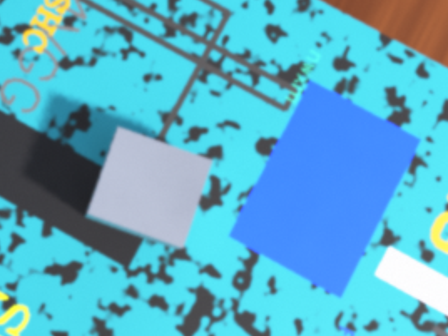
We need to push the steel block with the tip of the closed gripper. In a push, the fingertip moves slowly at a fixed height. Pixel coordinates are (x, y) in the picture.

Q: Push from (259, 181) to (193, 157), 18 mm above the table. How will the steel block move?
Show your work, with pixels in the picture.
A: In the picture, it goes mostly left.
The center of mass is at (147, 189).
The push's line passes above the center of mass.
Pushing left, above the center of mass, turns it counterclockwise.
Answer: It slides, and turns counterclockwise by about 15° (seen from above).
